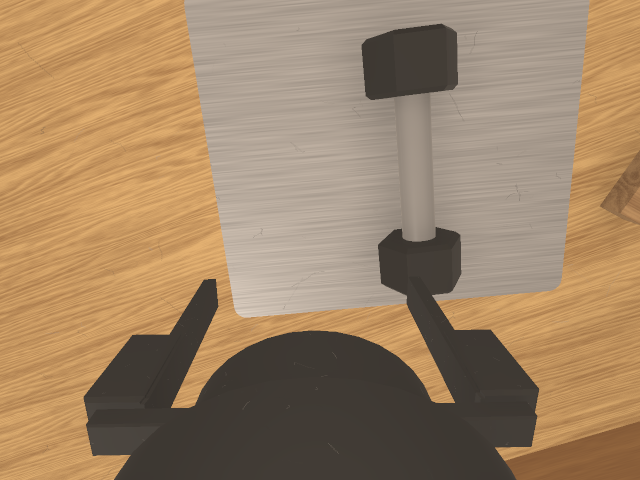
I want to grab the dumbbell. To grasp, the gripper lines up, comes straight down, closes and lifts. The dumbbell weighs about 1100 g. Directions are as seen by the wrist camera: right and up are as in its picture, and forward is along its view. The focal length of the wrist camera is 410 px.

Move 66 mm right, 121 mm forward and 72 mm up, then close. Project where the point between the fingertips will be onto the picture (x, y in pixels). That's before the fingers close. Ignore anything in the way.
[406, 169]

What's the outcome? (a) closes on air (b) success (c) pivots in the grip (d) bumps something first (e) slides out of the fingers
b

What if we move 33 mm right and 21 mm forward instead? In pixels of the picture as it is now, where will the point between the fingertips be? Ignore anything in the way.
[382, 285]

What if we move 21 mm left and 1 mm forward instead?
[263, 290]

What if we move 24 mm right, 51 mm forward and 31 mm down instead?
[357, 335]

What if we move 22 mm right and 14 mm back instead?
[367, 295]
